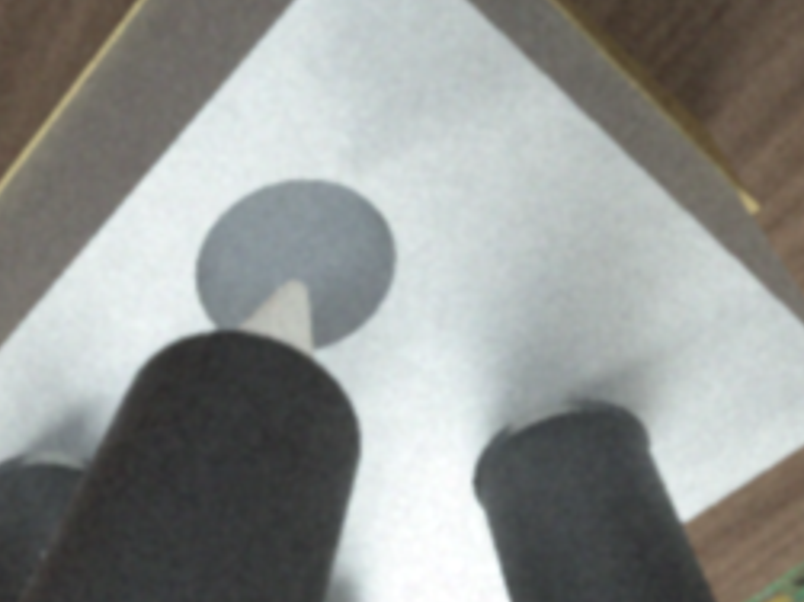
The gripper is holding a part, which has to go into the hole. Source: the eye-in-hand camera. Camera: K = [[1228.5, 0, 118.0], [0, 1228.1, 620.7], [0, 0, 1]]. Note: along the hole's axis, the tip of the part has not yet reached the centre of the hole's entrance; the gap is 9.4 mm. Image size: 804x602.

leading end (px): (294, 293)
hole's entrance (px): (295, 272)
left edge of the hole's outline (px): (196, 293)
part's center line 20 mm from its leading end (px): (233, 454)
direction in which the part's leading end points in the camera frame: [0.28, -0.68, 0.68]
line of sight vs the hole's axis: 33°
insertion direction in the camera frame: [0.00, -0.75, 0.66]
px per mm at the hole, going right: 12.7
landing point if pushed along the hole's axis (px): (282, 224)

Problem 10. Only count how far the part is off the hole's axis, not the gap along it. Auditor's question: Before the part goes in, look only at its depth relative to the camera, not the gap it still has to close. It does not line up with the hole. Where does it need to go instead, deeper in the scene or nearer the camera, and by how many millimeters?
Deeper in the scene, 4.5 mm

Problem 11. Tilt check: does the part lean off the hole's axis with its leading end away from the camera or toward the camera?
away

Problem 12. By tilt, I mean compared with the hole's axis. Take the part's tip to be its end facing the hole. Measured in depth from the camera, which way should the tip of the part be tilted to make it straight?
Toward the camera

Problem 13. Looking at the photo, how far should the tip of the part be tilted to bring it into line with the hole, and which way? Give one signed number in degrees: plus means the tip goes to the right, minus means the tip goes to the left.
-15°

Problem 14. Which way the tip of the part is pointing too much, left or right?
It points too much to the right.
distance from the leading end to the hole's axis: 4.5 mm
